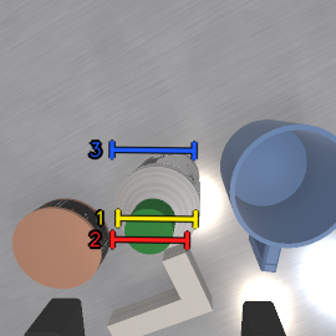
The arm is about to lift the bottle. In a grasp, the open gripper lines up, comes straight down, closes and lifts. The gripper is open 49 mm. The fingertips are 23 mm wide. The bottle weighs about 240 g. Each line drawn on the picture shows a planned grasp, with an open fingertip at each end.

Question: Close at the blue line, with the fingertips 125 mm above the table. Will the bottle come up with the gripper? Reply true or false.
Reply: false
